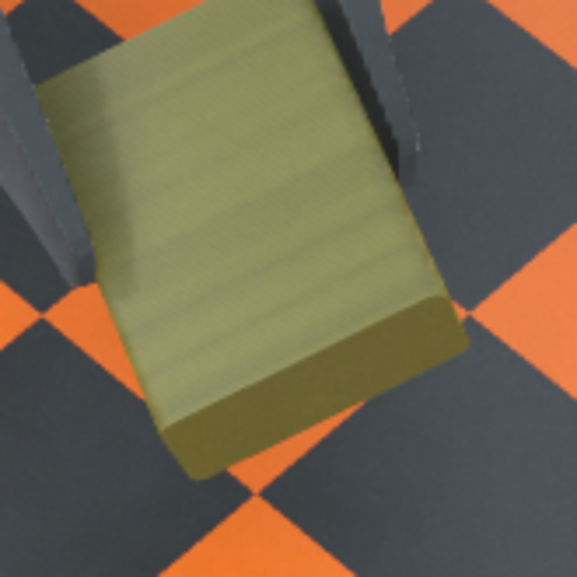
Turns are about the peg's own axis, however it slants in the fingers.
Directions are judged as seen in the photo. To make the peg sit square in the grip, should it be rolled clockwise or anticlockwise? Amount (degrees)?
18° clockwise
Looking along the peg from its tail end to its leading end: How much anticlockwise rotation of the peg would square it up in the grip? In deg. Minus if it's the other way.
18
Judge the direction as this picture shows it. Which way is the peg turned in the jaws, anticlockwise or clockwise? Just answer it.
anticlockwise
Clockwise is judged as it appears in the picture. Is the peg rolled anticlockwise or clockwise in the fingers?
anticlockwise
